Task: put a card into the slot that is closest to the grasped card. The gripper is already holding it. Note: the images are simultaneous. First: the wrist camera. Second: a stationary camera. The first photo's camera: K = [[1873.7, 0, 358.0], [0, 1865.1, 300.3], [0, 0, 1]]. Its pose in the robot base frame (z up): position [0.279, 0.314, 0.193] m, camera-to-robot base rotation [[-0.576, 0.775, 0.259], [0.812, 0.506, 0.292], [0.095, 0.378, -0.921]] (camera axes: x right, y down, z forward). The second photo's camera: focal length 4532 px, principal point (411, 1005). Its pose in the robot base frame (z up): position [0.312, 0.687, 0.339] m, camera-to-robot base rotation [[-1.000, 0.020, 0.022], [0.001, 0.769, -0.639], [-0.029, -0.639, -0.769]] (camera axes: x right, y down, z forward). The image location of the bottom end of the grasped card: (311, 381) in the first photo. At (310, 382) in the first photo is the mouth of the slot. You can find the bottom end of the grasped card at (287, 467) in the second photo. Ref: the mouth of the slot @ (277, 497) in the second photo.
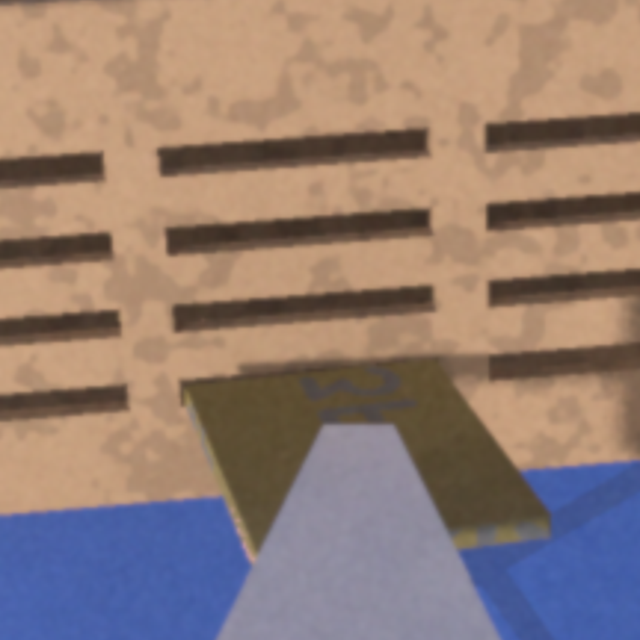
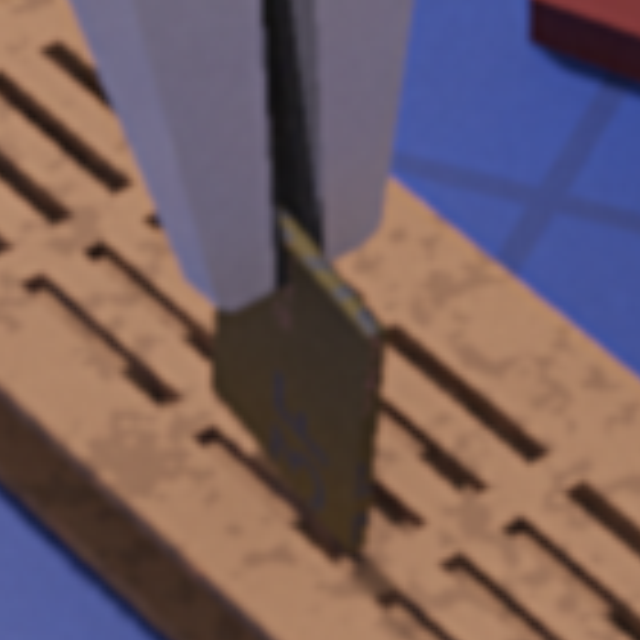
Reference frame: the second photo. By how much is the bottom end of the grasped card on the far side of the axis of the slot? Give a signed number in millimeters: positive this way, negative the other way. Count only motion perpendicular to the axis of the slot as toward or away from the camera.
0.8
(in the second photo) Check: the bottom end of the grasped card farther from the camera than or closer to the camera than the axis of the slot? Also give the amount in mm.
Farther, 0.8 mm
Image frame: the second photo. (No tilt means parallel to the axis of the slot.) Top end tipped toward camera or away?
toward
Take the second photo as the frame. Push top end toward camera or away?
away
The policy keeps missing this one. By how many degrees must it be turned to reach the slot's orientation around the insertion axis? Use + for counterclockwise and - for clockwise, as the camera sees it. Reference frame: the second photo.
3°
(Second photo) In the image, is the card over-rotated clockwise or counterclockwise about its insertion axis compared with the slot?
clockwise
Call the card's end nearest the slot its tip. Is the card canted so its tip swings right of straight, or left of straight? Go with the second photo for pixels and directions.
Left
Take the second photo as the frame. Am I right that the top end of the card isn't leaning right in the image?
No
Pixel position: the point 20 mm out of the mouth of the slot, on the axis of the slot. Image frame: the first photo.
(326, 480)
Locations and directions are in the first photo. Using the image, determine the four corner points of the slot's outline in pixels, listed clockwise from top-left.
(178, 379), (438, 358), (439, 385), (180, 407)
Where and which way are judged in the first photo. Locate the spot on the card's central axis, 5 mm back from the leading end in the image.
(324, 403)
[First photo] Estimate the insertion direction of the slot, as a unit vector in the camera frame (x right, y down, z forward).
[-0.09, -0.38, 0.92]
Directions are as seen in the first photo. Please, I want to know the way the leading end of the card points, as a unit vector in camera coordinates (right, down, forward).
[-0.26, -0.36, 0.90]
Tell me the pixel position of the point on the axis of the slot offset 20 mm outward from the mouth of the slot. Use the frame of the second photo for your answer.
(265, 342)
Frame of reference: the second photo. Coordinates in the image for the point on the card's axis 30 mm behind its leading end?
(302, 260)
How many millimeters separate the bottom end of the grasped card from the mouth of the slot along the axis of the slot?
3.0 mm
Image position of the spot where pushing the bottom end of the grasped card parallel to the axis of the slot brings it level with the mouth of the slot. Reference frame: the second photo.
(289, 490)
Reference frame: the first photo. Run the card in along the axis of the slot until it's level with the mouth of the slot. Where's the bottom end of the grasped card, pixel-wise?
(309, 368)
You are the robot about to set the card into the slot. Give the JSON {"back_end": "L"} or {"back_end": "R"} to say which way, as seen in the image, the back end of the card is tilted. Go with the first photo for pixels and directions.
{"back_end": "R"}
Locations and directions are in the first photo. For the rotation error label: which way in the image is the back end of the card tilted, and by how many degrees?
Right, 9°
